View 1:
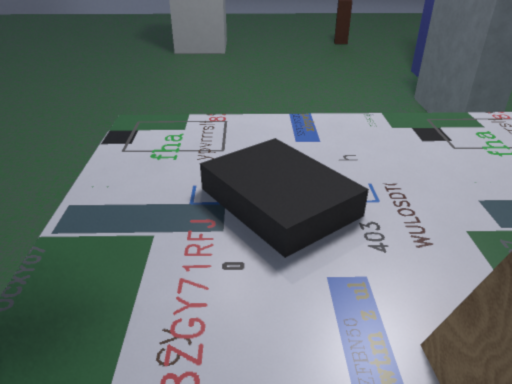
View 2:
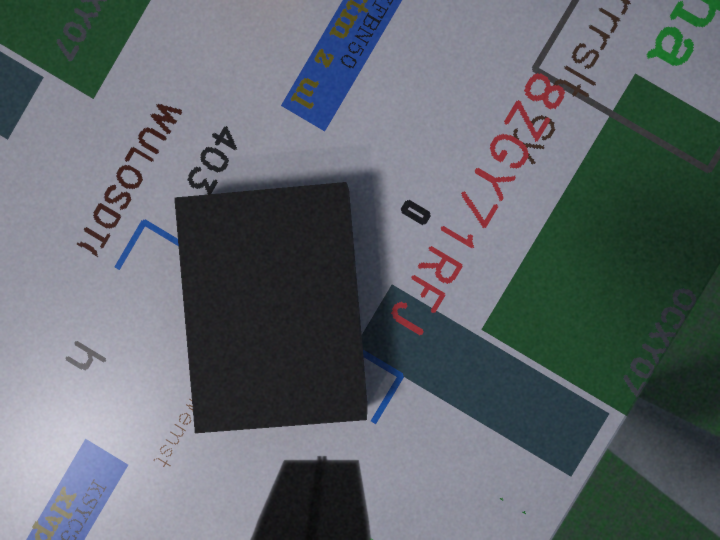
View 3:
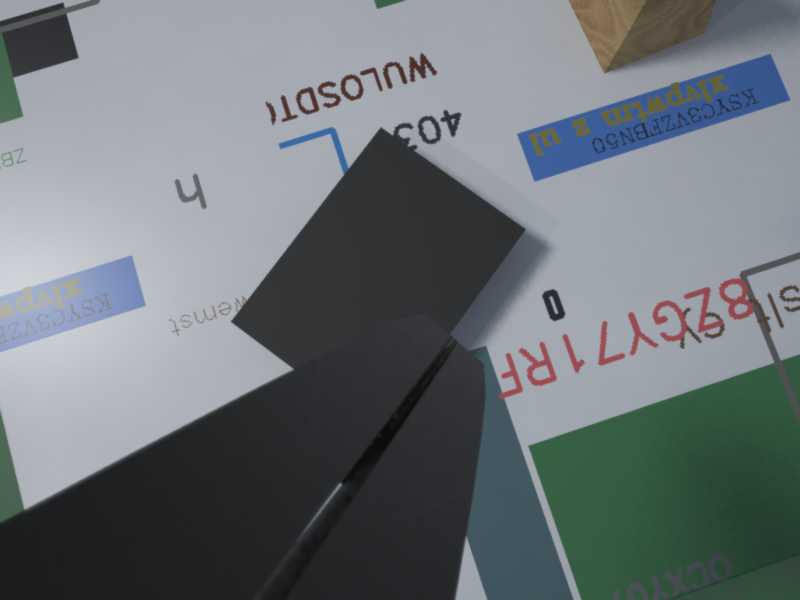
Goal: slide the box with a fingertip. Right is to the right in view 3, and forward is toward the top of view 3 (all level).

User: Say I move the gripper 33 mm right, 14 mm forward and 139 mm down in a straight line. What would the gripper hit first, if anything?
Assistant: Nothing
